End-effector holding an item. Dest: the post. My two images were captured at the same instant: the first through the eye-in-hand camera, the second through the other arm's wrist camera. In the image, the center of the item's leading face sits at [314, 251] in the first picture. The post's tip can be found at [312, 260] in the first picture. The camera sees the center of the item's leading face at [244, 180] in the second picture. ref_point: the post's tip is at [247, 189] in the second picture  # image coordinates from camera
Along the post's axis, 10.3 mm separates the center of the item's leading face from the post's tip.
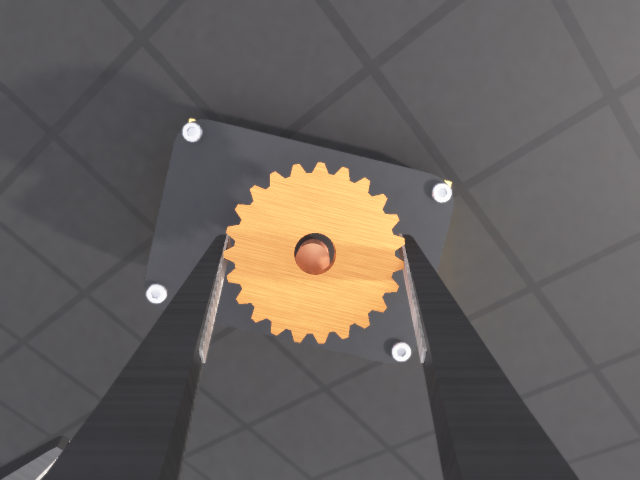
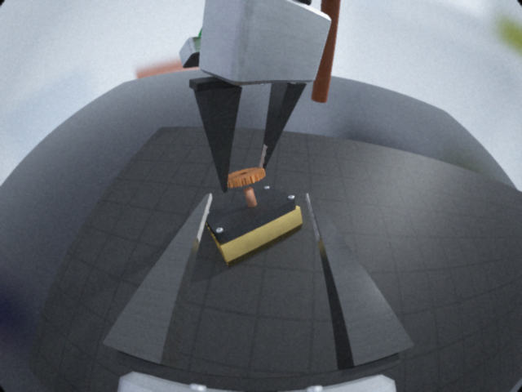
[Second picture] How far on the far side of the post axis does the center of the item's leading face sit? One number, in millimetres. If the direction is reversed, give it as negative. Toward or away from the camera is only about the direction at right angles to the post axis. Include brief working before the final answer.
Leading end at [244, 180], post at [247, 189]
Gap along the axis ≈ 10.3 mm
Pushed straight on, it lands at [246, 188]
Its miss has a component of 0.9 px away from the camera
Scale that way ≈ 0.28 px/mm
Offset = 0.9 / 0.28 = 3.2 mm
Answer: 3.2
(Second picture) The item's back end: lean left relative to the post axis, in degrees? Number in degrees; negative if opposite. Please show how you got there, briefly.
Leading end at [244, 180]
10 mm back along its center line: [241, 171]
If it were straight, that would be at [241, 171]
The difference has a component of 0.2 px right
At about 0.92 px/mm, that's 0.2 / 0.92 = 0.2 mm
Its back end leans asin(0.2 / 10) = 1° that way, so its leading end points left
Answer: -1
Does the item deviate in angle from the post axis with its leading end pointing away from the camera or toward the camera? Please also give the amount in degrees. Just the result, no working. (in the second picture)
toward, 2°
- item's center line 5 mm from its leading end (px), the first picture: [314, 253]
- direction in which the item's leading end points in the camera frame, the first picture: [-0.04, -0.05, 1.00]
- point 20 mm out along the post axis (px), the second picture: [243, 172]
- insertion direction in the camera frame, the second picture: [0.24, 0.90, 0.36]
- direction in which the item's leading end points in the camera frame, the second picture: [0.22, 0.92, 0.32]
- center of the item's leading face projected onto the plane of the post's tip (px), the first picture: [314, 248]
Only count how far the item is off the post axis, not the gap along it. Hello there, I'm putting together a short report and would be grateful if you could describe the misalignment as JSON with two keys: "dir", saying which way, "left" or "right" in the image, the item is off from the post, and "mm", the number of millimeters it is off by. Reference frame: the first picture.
{"dir": "right", "mm": 0.7}
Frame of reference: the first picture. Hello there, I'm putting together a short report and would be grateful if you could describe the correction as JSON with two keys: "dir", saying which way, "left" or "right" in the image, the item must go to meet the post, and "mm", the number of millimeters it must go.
{"dir": "left", "mm": 0.7}
